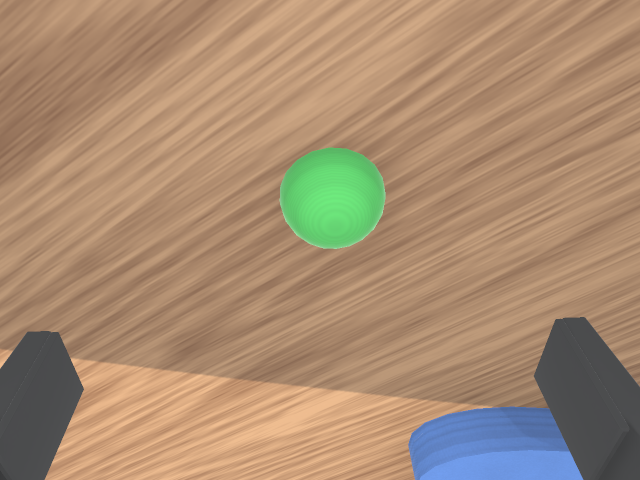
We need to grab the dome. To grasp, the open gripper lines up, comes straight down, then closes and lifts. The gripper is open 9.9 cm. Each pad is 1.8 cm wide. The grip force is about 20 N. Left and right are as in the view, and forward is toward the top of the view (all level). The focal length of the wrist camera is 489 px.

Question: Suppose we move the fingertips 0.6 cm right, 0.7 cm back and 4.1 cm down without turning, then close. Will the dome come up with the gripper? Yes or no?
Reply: No

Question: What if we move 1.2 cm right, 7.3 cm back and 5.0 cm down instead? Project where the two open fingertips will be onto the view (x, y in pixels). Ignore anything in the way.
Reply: (211, 385) and (470, 378)

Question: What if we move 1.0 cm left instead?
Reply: (25, 362) and (498, 349)

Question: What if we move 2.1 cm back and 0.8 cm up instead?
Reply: (87, 455) and (532, 440)

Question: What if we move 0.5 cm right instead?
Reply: (98, 360) and (567, 347)

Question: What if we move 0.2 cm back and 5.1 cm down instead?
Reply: (140, 230) and (472, 223)
